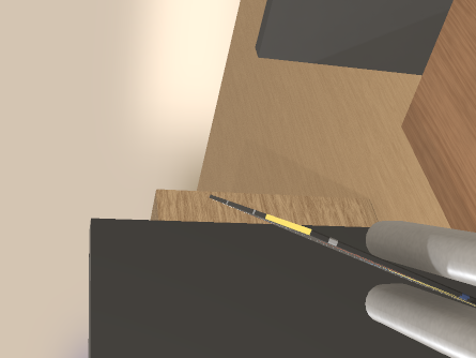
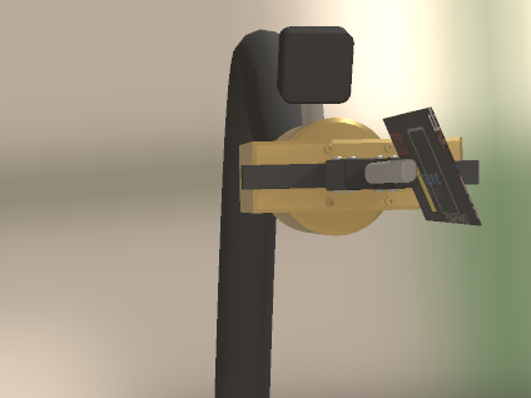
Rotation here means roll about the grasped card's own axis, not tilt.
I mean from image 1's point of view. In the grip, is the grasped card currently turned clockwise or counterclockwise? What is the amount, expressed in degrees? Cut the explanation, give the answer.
clockwise, 23°
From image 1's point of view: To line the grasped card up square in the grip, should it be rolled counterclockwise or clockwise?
counterclockwise
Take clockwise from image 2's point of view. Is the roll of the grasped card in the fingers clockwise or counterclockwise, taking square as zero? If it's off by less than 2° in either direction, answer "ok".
counterclockwise
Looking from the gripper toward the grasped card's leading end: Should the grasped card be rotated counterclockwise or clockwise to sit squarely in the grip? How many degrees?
counterclockwise, 23°
